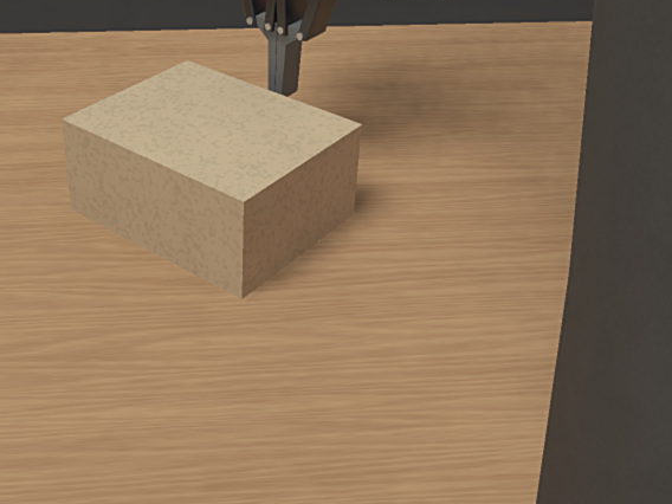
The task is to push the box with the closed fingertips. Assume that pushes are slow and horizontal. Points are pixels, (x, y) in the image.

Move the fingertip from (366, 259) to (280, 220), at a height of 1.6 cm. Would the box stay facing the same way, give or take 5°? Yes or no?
Yes
